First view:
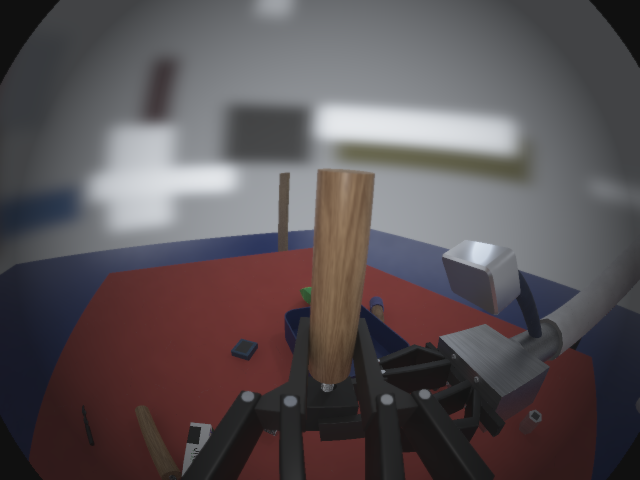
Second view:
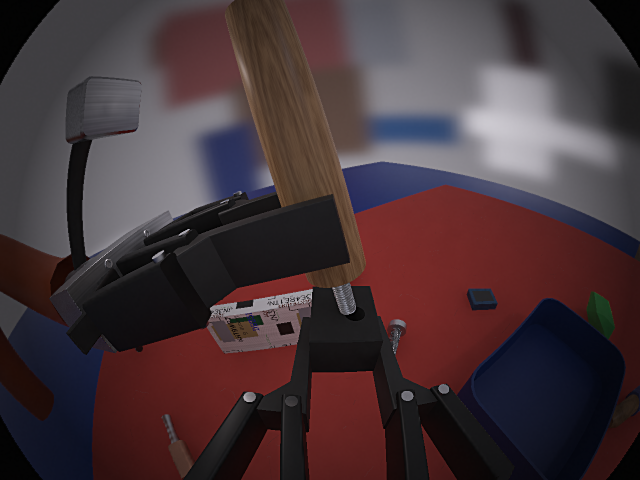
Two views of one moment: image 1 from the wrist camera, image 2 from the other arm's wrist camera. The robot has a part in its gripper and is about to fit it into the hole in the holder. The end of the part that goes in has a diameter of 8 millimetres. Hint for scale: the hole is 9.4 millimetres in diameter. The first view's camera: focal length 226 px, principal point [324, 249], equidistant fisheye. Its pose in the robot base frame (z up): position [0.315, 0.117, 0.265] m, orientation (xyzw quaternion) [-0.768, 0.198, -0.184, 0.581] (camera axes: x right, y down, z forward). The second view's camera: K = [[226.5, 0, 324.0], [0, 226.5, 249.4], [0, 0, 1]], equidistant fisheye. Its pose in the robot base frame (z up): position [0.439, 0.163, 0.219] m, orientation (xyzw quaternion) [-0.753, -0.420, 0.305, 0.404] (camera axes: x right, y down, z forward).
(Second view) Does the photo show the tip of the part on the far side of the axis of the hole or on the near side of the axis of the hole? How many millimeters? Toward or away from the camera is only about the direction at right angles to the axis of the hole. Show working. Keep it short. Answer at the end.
The second view: tip at [348, 309], hole at [354, 313]
The first view: tip at [327, 387], hole at [329, 385]
Let g be the gap along the axis, d the offset away from the second view's camera, and s the offset to the right in the second view
s ≈ -3.3 mm
In the second view it looks 1.7 mm out along the axis: 0.7 g + 0.71 d + 0.02 s = 1.7
In the first view it looks -1.4 mm across the axis (right is positive): -1.0 d + 0.02 s = -1.4
Solving: g = 1.2 mm, d = 1.3 mm
Final answer: Far side, 1.3 mm
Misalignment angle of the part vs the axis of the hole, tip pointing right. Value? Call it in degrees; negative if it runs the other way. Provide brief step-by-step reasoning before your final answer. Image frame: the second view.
Tip at [348, 309]
50 mm back along its center line: [316, 206]
If it were straight, that would be at [356, 202]
The difference has a component of 38.8 px left
At about 2.89 px/mm, that's 38.8 / 2.89 = 13.4 mm
Its rear end leans asin(13.4 / 50) = 16° that way, so its tip points right
Final answer: 16
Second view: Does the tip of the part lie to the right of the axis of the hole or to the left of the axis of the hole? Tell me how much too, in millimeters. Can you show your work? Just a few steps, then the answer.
Tip at [348, 309], hole at [354, 313]
Gap along the axis ≈ 1.1 mm
Pushed straight in, it lands at [347, 310]
Its miss has a component of 7.2 px left
Scale that way ≈ 2.18 px/mm
Offset = 7.2 / 2.18 = 3.3 mm
Final answer: Left, 3.3 mm
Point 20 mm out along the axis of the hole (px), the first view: [331, 362]
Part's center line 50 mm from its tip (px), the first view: [332, 336]
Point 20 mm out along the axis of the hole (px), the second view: [358, 278]
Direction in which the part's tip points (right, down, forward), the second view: [0.27, 0.85, 0.46]
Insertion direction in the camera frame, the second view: [0.00, 0.87, 0.50]
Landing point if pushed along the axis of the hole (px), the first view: [327, 388]
